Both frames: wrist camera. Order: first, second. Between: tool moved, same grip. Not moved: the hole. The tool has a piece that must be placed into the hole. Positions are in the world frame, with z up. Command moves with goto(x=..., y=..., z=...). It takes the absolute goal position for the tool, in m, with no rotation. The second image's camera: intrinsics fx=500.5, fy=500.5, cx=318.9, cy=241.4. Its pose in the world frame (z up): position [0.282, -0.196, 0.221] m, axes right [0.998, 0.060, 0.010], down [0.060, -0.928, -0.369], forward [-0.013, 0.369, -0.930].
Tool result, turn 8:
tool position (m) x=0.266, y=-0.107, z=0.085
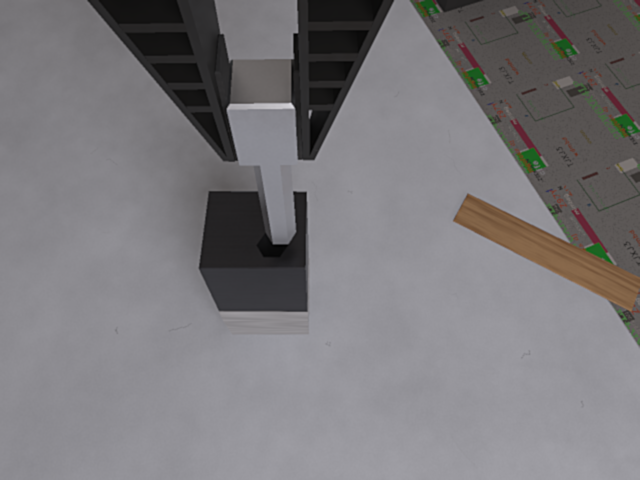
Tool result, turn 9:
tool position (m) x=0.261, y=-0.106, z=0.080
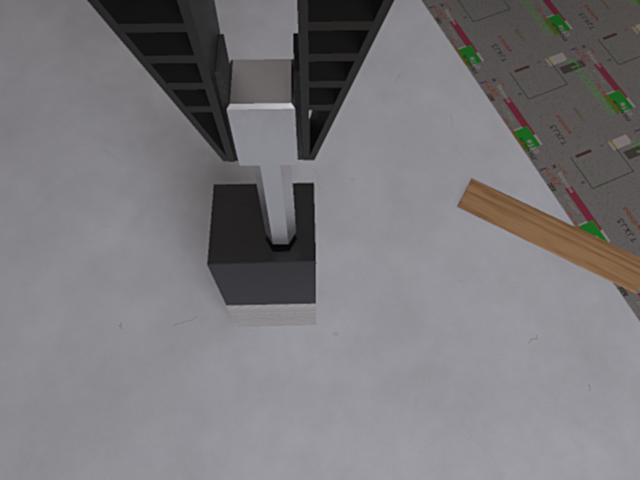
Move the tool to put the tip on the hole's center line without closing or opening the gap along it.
goto(x=0.261, y=-0.106, z=0.080)
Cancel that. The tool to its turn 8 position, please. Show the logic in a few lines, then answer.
Now at x=0.261, y=-0.106, z=0.080
Move by x=0.005, y=-0.001, z=0.005
x: 0.261 + 0.005 = 0.266
y: -0.106 - 0.001 = -0.107
z: 0.080 + 0.005 = 0.085
Answer: goto(x=0.266, y=-0.107, z=0.085)
